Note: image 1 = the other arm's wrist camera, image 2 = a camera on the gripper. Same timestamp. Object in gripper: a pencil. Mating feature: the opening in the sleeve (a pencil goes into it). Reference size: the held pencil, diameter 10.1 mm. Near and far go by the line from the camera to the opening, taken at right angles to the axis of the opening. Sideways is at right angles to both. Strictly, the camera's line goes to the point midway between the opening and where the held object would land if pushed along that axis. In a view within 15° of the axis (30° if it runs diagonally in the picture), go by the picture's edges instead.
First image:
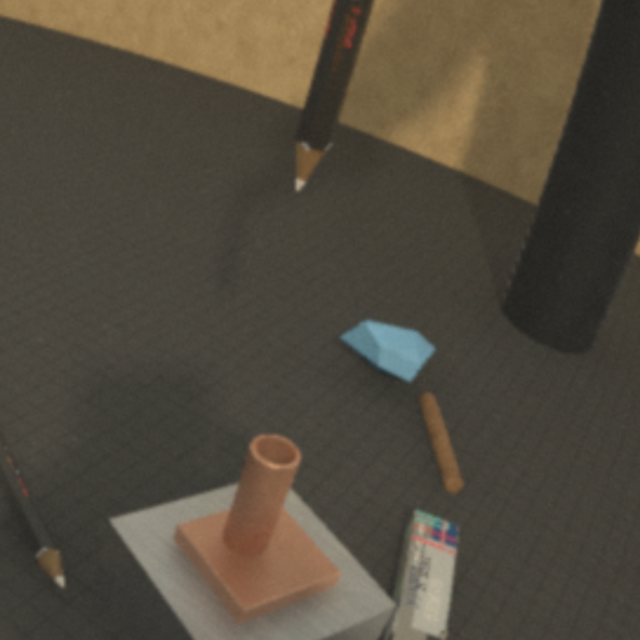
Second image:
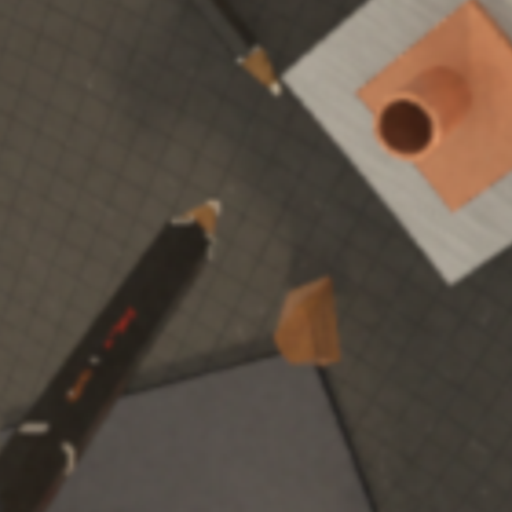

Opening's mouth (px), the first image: (276, 450)
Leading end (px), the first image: (297, 189)
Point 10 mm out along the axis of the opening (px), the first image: (284, 425)
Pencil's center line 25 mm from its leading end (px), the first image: (322, 110)
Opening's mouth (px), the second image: (405, 127)
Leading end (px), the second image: (215, 202)
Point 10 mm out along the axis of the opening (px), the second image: (395, 136)
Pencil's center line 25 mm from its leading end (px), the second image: (168, 268)
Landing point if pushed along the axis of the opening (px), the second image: (347, 108)
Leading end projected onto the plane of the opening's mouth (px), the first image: (233, 433)
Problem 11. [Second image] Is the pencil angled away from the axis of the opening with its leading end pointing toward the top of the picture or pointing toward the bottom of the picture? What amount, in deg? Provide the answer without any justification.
10° up
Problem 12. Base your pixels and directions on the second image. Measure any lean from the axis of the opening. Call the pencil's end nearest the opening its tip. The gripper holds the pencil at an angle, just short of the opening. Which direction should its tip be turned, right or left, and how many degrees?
Right, 5 degrees
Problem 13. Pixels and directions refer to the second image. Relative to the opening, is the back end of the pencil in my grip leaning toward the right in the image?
Yes
